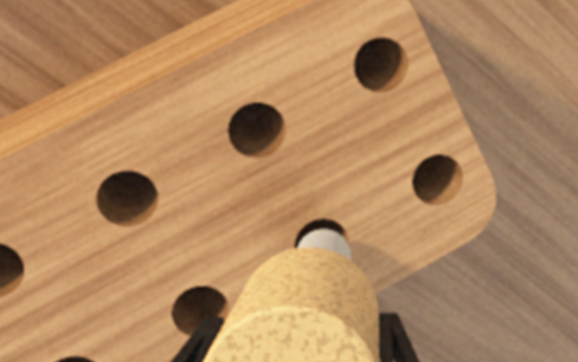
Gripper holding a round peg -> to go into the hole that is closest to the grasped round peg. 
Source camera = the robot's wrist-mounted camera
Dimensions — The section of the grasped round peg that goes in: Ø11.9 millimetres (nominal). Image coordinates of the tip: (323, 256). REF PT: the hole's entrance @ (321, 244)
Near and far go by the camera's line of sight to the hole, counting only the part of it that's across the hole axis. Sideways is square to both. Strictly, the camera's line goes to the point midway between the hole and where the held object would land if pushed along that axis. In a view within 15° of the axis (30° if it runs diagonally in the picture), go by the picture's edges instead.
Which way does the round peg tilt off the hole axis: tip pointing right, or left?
Right
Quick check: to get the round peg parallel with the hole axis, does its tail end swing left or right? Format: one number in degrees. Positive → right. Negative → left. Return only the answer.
7.5
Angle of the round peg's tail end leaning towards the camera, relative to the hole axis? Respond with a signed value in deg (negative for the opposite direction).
13.1
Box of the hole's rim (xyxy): [294, 218, 348, 269]
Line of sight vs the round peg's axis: 12.0 degrees
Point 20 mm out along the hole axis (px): (337, 276)
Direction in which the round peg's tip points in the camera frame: [-0.11, -0.11, 0.99]
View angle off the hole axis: 21.8 degrees
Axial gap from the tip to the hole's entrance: 7 mm
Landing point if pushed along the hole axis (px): (318, 245)
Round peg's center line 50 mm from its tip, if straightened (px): (371, 355)
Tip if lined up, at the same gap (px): (327, 255)
